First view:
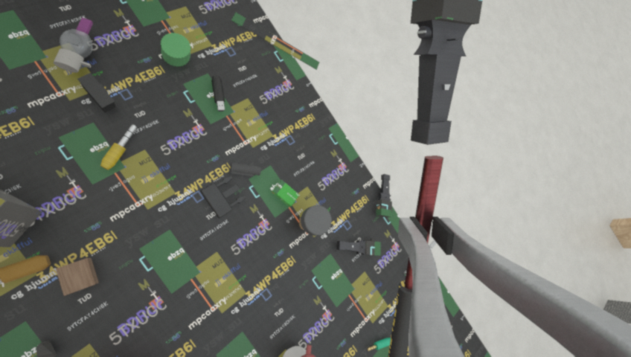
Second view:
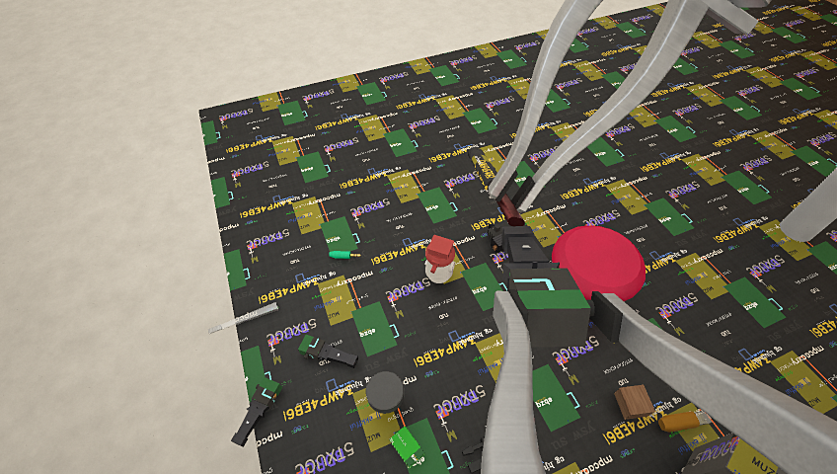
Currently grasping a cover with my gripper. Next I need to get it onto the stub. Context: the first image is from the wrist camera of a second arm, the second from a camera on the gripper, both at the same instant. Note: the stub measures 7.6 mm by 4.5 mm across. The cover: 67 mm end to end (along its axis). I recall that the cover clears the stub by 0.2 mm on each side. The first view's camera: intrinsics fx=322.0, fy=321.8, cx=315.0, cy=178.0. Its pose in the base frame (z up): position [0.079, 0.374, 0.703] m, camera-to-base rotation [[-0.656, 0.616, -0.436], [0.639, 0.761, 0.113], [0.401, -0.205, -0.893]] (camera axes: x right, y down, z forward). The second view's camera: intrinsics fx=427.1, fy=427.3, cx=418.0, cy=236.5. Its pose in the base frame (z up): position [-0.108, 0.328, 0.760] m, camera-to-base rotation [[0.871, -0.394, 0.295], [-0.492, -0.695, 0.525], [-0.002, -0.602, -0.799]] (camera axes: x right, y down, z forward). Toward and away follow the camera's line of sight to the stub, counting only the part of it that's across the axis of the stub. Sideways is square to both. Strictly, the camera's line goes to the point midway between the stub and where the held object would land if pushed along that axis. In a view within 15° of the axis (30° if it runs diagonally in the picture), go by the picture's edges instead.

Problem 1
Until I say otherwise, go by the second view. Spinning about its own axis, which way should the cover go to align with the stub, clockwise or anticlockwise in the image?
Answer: It should go clockwise.

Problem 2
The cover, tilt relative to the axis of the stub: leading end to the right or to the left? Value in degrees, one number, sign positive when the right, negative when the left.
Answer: 3

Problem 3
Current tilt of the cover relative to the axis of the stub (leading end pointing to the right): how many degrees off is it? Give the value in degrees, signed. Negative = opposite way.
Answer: 3

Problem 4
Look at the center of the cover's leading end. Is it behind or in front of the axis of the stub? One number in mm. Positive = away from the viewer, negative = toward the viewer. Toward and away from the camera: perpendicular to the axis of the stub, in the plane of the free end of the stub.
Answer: 3.3

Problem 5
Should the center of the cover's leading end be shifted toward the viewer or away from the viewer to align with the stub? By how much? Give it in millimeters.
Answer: toward, 3.3 mm

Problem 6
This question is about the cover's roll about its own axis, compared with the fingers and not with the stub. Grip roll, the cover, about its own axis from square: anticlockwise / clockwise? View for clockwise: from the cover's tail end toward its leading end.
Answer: anticlockwise

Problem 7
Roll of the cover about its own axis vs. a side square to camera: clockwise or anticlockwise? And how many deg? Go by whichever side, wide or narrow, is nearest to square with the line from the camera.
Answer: clockwise, 23°

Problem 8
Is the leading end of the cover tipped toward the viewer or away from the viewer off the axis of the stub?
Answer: toward

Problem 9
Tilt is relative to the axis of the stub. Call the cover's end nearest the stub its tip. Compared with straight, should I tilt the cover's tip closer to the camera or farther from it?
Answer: Farther from the camera.
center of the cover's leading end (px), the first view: (429, 141)
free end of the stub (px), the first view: (434, 157)
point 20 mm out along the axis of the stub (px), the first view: (442, 105)
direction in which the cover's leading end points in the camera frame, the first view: [-0.02, 0.95, 0.31]
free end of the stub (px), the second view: (516, 222)
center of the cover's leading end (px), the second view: (515, 235)
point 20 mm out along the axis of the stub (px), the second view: (526, 238)
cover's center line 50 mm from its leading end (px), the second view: (541, 297)
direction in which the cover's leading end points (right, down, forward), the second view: [0.03, -0.41, 0.91]
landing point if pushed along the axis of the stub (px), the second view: (513, 231)
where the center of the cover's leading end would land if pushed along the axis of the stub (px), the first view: (427, 154)

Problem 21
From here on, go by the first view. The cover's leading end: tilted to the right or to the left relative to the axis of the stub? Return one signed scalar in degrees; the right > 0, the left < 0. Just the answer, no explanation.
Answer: 2

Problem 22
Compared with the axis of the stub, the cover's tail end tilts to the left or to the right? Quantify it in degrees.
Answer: left, 2°
